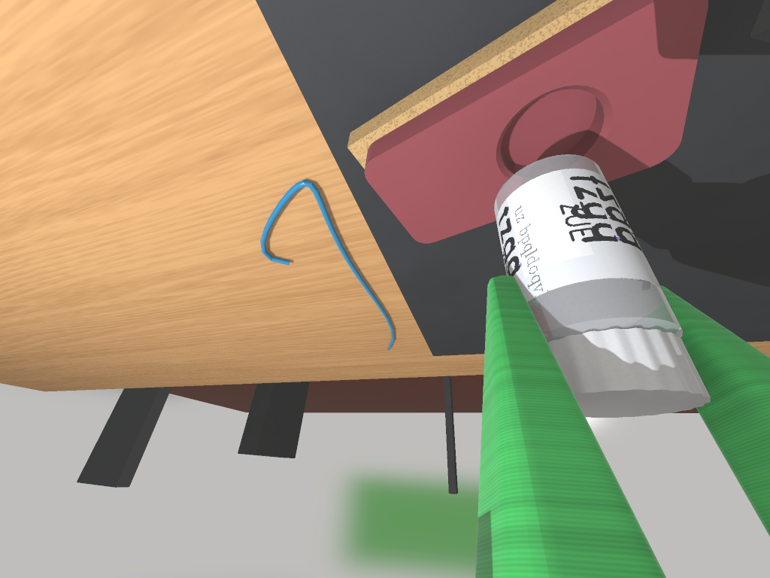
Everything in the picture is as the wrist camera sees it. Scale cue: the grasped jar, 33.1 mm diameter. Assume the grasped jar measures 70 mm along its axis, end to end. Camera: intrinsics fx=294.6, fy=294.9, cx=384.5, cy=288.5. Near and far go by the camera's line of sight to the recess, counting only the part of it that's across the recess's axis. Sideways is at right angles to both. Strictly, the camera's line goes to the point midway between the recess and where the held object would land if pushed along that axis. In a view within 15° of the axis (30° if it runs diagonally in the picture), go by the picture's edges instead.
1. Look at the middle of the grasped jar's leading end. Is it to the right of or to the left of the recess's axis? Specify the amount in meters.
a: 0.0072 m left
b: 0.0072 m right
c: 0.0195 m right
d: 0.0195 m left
a
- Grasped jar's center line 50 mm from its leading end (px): [587, 326]
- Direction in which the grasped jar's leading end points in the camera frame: [0.06, -0.85, 0.52]
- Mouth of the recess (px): [550, 142]
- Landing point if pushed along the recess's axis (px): [530, 153]
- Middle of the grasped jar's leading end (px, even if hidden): [543, 194]
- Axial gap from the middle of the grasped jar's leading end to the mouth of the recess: 0.0232 m
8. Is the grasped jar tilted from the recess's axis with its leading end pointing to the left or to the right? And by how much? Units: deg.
0.0 degrees
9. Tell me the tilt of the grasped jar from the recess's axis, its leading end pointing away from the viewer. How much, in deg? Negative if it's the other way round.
0.0
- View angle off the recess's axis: 38.5 degrees
